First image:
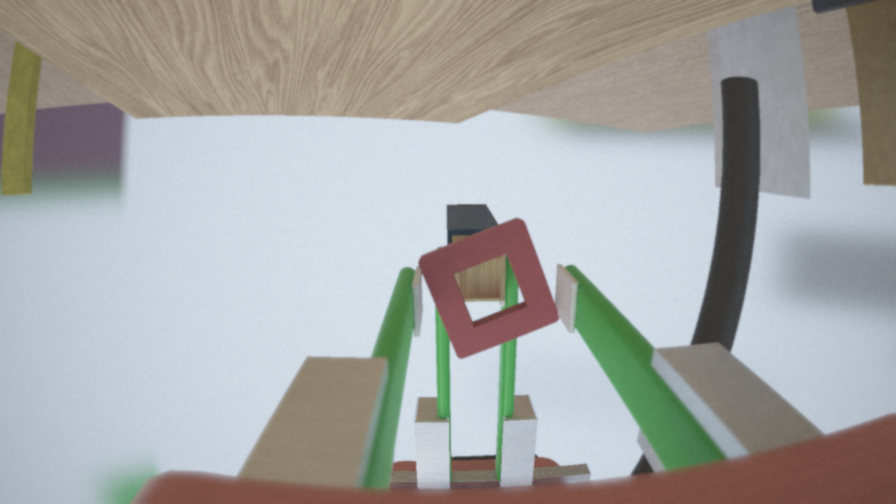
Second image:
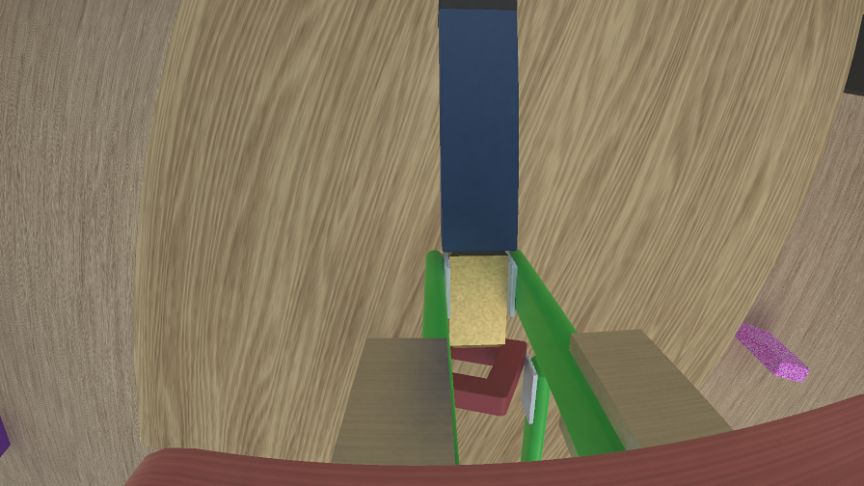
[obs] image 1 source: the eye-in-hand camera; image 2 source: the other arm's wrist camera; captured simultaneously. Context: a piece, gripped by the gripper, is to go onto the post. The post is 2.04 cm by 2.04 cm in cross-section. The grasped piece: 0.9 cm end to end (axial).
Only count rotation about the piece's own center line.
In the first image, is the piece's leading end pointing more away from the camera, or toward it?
Away

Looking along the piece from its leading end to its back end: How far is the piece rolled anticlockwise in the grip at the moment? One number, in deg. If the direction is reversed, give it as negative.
-21
